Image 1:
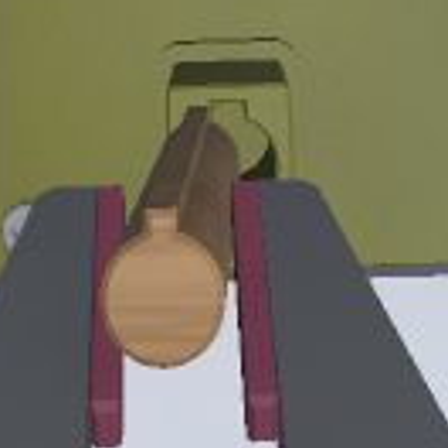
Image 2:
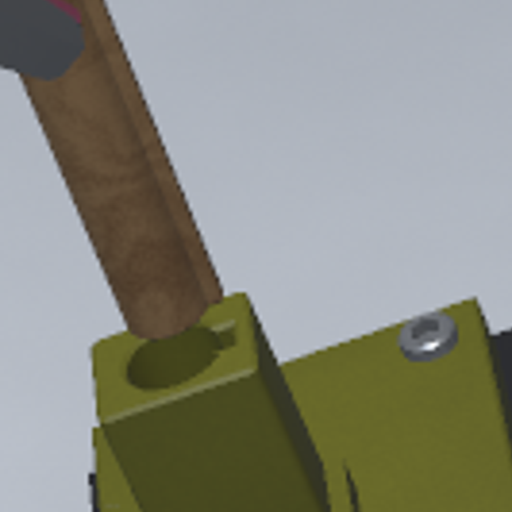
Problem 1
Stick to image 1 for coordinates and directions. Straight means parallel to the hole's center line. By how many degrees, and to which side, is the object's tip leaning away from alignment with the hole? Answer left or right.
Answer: 2 degrees, right

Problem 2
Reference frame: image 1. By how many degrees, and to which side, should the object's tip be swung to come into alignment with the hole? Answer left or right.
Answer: 2 degrees, left

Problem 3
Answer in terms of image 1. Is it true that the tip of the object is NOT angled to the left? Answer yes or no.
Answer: yes

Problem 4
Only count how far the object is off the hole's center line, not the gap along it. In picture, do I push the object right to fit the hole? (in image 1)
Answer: Yes

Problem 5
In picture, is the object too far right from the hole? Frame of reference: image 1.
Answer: No

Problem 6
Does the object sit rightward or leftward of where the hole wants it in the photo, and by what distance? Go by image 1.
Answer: Leftward, 3 mm

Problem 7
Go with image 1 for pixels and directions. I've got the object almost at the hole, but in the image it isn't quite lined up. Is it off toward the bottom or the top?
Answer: top

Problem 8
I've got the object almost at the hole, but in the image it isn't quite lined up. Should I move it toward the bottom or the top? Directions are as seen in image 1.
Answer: bottom

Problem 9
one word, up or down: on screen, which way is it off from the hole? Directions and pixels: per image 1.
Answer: up
